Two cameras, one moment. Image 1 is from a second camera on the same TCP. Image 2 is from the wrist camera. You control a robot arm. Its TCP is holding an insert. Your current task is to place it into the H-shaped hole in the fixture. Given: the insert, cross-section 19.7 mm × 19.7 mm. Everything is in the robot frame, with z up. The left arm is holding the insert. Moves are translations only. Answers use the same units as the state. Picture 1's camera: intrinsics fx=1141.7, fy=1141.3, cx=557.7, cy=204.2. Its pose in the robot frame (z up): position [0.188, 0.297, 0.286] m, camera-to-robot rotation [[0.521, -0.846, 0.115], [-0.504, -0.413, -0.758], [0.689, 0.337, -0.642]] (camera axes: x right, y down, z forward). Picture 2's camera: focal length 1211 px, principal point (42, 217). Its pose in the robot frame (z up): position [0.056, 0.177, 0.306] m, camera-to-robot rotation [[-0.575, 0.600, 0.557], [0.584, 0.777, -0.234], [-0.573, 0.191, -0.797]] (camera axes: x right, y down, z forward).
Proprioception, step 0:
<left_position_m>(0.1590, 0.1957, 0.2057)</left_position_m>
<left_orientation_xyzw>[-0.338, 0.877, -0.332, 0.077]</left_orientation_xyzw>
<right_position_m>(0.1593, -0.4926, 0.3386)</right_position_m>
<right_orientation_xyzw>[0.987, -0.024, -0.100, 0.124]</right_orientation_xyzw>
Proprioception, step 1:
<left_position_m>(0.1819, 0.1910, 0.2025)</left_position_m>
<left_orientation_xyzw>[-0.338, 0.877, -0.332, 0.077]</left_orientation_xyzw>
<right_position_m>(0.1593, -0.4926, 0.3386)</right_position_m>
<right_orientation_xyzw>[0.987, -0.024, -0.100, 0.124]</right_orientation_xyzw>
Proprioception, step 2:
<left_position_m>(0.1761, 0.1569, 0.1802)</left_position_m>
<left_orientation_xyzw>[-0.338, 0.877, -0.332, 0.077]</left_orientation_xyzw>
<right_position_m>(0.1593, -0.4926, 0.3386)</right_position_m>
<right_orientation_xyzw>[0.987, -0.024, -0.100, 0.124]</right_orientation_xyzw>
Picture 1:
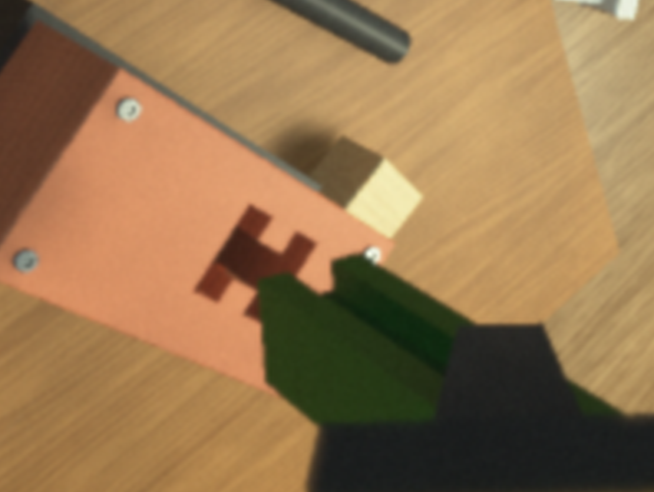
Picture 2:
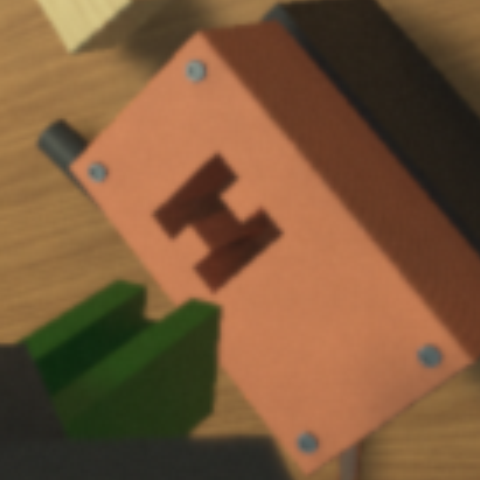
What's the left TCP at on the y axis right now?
0.1569
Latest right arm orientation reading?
[0.987, -0.024, -0.100, 0.124]
